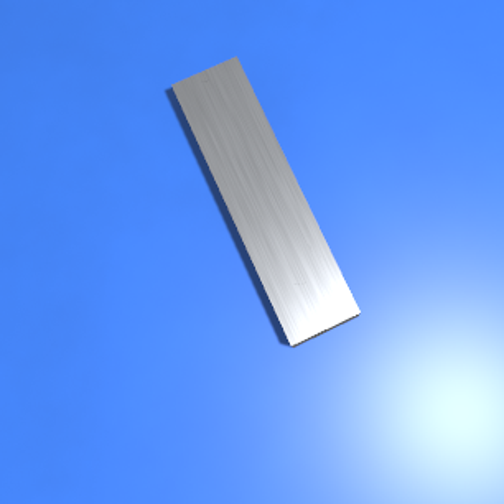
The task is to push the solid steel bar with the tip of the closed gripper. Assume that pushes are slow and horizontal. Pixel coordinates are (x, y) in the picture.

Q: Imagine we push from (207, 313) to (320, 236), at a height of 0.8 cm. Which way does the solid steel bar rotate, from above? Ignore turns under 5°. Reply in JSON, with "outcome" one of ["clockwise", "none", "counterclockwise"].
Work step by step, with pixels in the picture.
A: In the picture, it goes mostly right.
The center of mass is at (264, 200).
The push's line passes below the center of mass.
Pushing right, below the center of mass, turns it counterclockwise.
Answer: {"outcome": "counterclockwise"}
